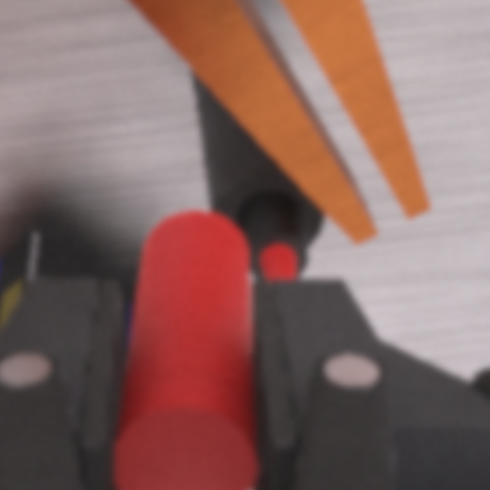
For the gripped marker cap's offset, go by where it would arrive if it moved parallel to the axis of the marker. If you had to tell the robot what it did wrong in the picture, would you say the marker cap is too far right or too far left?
I'd say it's too far left.

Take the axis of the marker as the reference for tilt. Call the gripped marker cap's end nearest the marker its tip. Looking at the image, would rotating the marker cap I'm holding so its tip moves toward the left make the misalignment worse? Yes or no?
No

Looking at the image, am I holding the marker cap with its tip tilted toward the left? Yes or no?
No

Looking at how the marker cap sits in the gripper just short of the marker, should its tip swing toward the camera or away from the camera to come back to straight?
Its tip should swing 8° toward the camera.

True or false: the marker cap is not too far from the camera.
True

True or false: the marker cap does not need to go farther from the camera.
False
